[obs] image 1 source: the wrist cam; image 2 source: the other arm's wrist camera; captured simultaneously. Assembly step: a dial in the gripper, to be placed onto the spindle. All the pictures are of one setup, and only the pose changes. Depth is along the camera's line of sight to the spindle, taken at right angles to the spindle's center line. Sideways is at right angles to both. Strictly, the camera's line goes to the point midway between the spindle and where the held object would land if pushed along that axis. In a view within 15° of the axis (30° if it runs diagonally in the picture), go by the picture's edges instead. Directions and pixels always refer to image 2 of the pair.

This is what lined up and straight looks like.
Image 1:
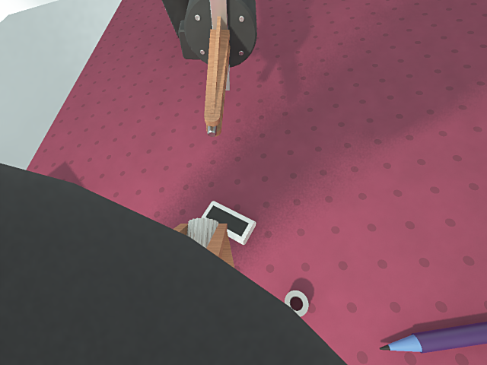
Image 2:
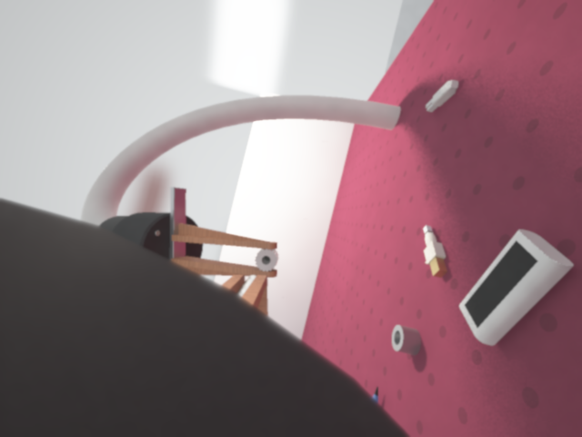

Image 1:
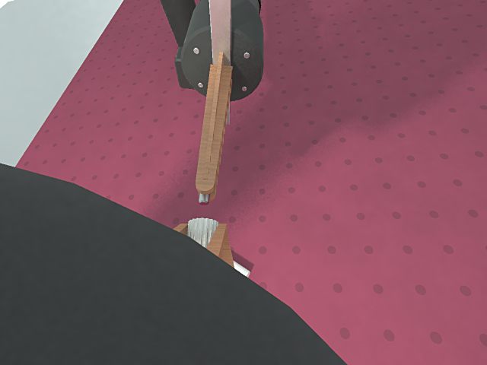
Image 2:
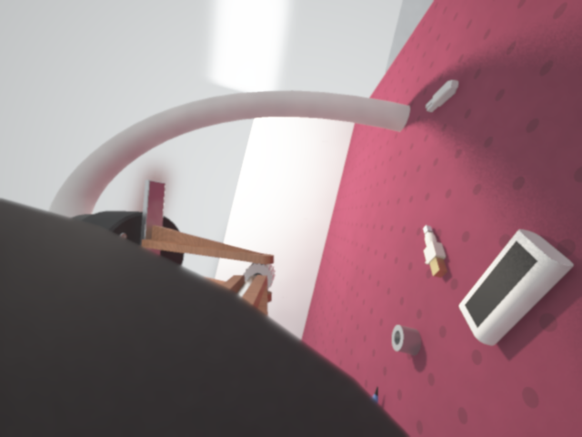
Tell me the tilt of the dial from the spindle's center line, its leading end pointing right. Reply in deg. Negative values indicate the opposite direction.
-1.2

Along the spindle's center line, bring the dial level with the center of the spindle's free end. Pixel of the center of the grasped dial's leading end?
(254, 284)

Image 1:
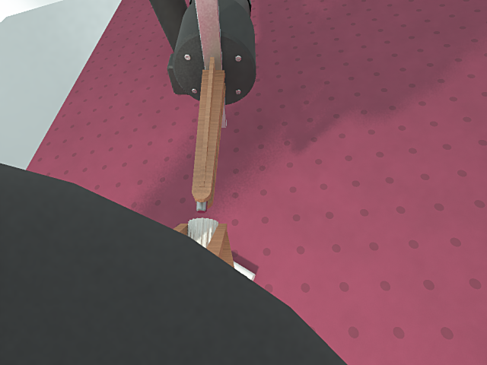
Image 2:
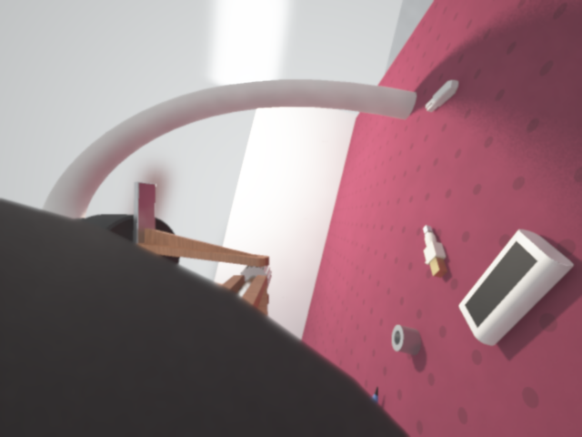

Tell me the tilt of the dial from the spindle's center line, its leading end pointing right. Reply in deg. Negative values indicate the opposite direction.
0.0

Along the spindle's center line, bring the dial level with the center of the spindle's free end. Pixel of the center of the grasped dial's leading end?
(251, 285)

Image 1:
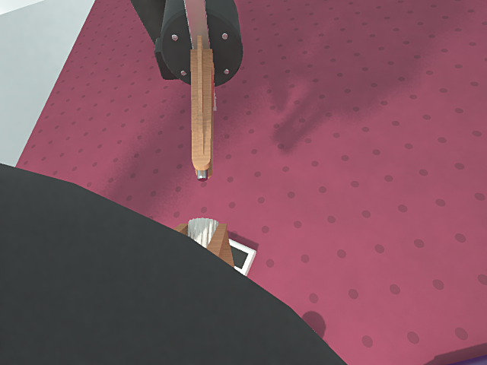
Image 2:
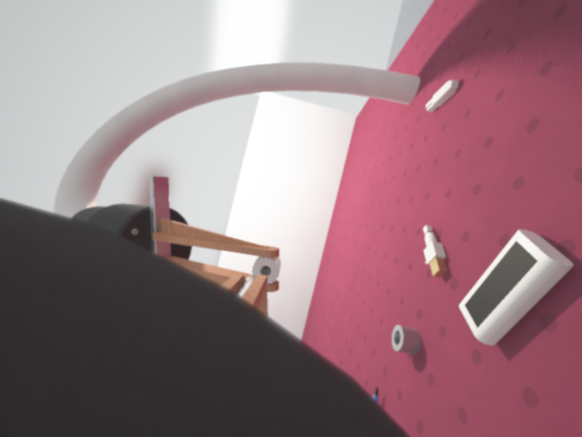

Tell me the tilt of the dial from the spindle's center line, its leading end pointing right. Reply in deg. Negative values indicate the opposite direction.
2.8

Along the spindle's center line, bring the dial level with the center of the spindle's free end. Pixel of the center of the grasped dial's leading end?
(260, 281)

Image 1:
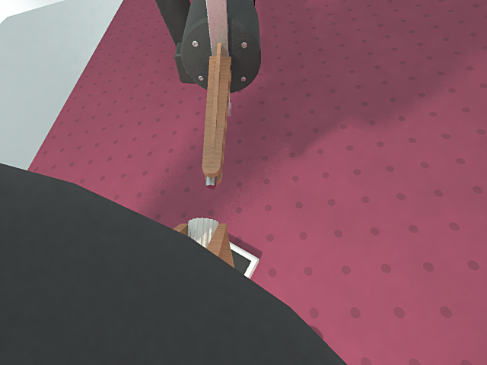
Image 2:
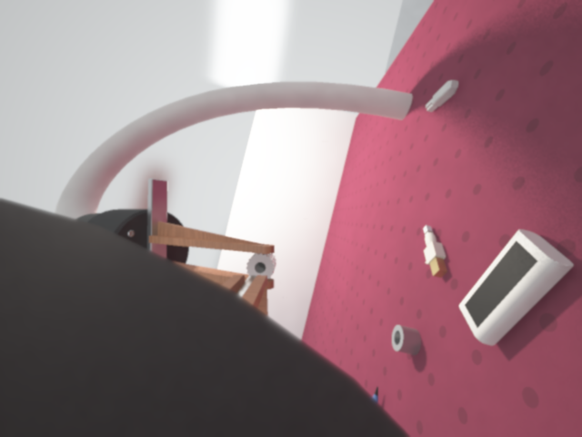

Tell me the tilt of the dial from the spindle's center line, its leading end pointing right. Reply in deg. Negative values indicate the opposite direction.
0.0

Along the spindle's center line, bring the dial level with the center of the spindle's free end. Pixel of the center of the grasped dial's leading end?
(254, 276)
